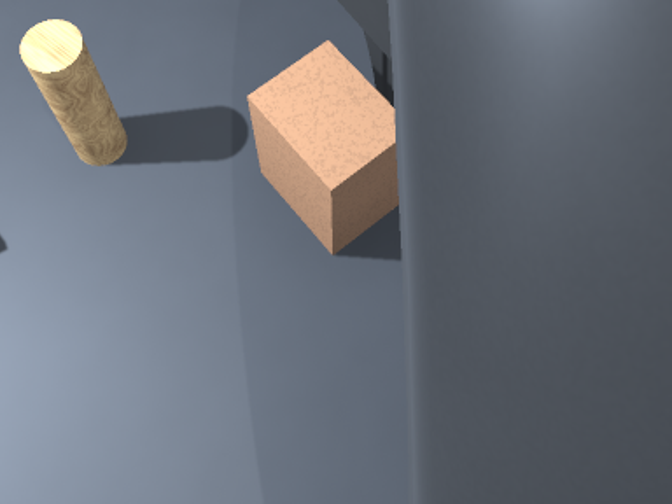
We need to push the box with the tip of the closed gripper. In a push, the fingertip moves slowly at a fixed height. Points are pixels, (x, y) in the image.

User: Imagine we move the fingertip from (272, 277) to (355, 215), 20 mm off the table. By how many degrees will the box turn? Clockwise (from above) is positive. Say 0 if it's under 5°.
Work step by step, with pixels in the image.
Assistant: In the image, it goes mostly right.
The center of mass is at (330, 152). Projected to the push's height, it's at (331, 172).
The push's line passes below the center of mass.
Pushing right, below the center of mass, turns it counterclockwise.
Answer: -28
